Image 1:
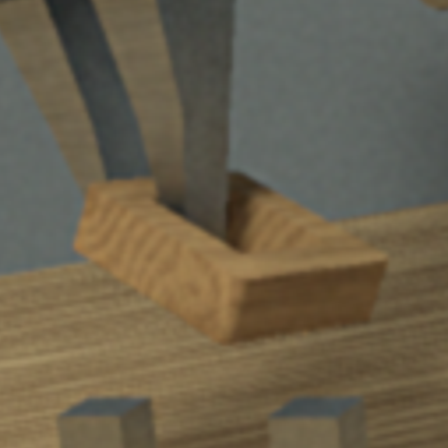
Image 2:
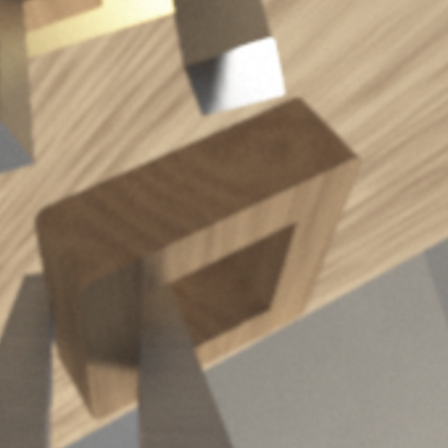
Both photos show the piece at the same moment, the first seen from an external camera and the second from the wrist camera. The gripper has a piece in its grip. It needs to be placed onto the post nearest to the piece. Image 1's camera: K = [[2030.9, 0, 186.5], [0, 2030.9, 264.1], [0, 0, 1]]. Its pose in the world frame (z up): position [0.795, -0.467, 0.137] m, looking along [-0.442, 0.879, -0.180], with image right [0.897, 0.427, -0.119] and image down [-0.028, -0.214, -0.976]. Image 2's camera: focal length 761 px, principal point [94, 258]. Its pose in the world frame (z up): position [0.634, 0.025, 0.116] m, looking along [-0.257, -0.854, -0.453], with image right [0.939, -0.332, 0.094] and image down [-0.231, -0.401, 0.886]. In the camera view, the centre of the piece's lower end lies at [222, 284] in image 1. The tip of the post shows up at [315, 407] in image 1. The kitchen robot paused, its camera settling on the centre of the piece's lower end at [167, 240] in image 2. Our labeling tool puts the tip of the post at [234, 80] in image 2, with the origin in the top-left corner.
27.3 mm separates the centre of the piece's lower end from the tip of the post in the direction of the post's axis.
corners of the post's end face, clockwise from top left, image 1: [266, 417], [295, 397], [363, 397], [336, 417]
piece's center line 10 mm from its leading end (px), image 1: [234, 241]
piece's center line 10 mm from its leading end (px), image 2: [198, 282]
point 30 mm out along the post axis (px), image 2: [267, 223]
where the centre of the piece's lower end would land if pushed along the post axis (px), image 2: [148, 113]
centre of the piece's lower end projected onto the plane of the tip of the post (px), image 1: [237, 409]
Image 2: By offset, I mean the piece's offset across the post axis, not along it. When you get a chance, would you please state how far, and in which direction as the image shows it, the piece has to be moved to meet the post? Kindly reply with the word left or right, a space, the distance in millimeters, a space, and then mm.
right 17 mm
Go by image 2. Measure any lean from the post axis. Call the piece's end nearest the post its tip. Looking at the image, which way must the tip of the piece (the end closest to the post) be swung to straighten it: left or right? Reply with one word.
right
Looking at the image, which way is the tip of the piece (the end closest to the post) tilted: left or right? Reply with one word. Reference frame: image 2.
left
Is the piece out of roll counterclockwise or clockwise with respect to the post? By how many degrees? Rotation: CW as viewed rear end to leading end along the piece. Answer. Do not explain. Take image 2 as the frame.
clockwise, 19°
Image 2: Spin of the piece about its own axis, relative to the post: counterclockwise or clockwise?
clockwise
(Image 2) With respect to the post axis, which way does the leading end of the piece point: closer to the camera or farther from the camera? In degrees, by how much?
farther, 2°
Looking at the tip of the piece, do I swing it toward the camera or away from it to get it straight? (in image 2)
Toward
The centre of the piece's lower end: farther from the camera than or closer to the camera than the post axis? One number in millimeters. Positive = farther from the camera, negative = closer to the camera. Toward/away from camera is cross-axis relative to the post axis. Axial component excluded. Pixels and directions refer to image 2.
+4
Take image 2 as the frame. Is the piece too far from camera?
Yes
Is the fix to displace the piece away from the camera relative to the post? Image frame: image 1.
No
